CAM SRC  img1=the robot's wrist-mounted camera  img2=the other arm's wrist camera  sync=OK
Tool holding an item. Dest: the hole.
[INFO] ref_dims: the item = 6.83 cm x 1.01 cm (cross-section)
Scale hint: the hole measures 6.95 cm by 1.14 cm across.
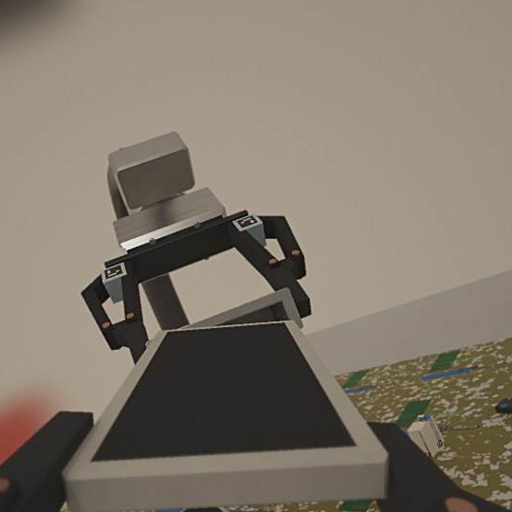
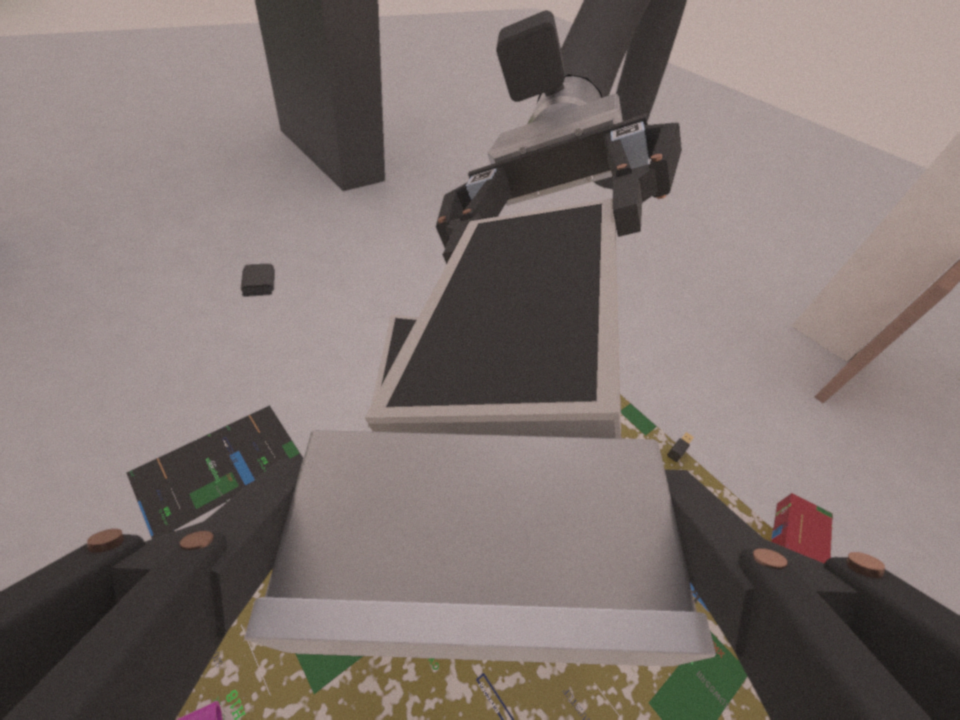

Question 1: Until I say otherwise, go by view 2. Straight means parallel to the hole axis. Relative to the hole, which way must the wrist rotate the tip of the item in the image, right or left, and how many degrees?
Right, 10 degrees
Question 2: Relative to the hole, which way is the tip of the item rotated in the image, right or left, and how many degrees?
Left, 10 degrees
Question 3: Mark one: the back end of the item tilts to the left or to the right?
right
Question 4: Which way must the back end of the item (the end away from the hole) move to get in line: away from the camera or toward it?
Toward it
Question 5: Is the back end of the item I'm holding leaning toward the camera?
No.
